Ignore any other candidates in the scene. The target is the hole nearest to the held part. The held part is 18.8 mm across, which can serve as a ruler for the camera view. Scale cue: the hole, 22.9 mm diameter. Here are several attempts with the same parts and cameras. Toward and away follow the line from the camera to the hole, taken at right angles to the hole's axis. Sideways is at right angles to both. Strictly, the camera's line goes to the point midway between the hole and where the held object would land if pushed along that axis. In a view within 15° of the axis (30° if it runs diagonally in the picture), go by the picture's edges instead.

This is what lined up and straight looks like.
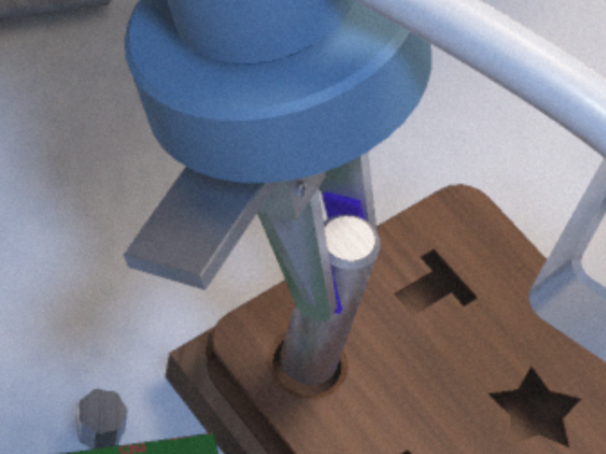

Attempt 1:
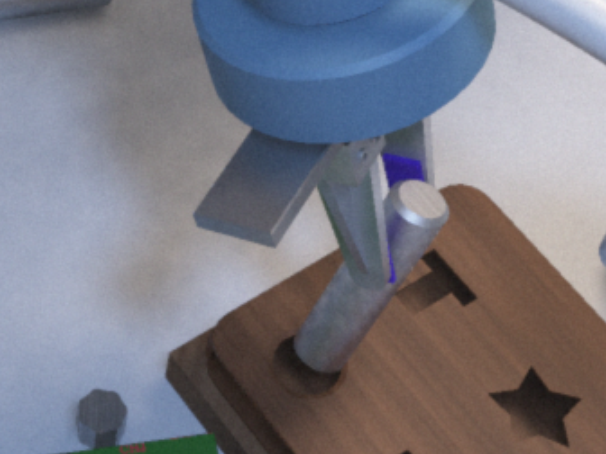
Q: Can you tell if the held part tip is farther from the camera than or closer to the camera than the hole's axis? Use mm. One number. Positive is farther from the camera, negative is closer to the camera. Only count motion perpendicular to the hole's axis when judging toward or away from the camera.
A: 3.2

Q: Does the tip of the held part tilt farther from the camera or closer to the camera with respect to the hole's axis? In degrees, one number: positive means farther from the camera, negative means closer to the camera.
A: -13.8

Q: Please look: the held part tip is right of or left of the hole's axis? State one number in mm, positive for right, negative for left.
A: 2.2

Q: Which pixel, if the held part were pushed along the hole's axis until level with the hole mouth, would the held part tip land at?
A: (316, 356)

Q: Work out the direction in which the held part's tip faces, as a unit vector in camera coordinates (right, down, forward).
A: [-0.27, 0.61, 0.74]

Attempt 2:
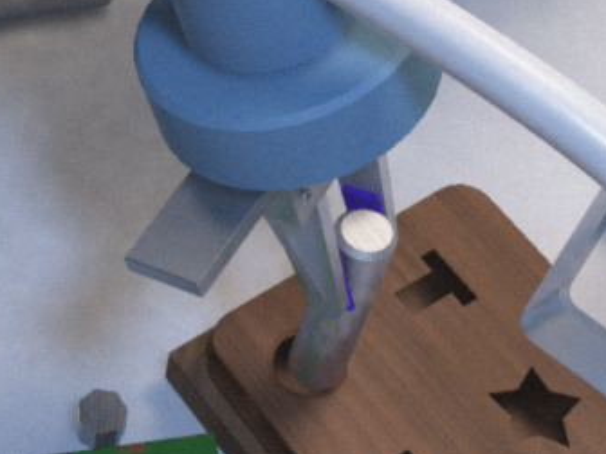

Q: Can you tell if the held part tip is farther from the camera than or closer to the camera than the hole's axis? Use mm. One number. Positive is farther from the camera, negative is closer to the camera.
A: -1.9

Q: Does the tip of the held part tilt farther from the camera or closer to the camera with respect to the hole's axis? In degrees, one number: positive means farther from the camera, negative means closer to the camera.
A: -4.1

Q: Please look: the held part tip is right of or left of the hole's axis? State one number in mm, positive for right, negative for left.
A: 2.8

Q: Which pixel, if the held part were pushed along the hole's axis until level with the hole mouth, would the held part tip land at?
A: (314, 370)

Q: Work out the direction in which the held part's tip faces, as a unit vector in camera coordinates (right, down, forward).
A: [-0.05, 0.55, 0.83]
